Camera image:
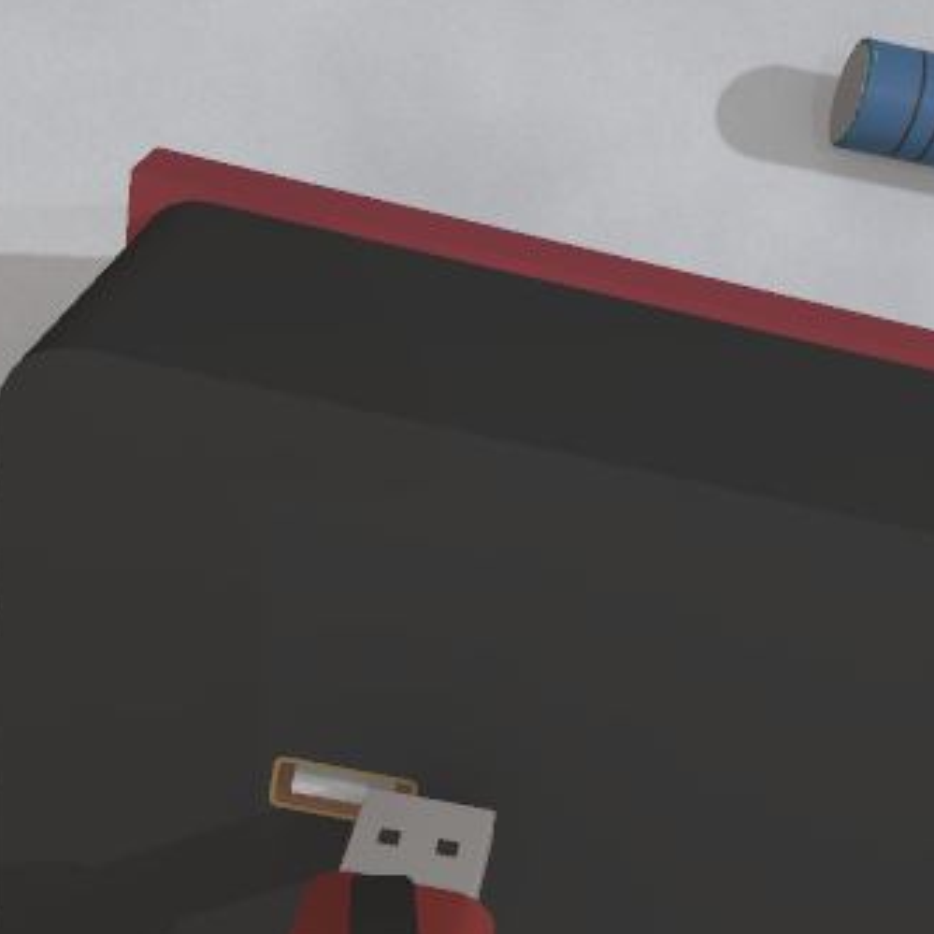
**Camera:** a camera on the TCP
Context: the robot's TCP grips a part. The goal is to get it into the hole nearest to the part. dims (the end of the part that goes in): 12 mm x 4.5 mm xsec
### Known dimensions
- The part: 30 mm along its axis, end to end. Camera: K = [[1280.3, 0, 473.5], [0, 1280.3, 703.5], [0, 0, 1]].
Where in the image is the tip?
x=430, y=813

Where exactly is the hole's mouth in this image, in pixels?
x=342, y=793

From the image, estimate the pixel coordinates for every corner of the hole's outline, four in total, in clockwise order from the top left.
x=280, y=760, x=413, y=785, x=403, y=825, x=273, y=801

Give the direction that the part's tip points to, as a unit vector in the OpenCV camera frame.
[0.19, -0.65, 0.73]

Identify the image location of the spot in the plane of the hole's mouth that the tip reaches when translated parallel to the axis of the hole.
x=431, y=805

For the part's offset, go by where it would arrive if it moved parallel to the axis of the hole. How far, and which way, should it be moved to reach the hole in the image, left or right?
8.3 mm left

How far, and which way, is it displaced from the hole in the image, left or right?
8.3 mm right

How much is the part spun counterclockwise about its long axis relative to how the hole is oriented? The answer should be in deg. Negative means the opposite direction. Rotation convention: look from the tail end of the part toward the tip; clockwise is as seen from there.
7.8

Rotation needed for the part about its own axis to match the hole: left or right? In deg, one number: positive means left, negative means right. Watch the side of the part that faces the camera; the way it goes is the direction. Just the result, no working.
-7.8

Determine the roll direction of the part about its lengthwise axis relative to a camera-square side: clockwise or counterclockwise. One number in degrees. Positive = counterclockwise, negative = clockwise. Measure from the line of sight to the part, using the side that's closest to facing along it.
8.6

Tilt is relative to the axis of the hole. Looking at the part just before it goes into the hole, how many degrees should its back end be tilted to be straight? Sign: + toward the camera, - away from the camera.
+8.5°

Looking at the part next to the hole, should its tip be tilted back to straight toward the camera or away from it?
Its tip should be tilted back away from the camera.

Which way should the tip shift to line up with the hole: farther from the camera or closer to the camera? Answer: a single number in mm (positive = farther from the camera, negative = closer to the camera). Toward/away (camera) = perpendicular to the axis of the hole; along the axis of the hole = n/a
-0.1

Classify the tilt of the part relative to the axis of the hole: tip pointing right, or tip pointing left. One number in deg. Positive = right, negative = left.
8.4

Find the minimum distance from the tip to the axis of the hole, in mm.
8.3 mm
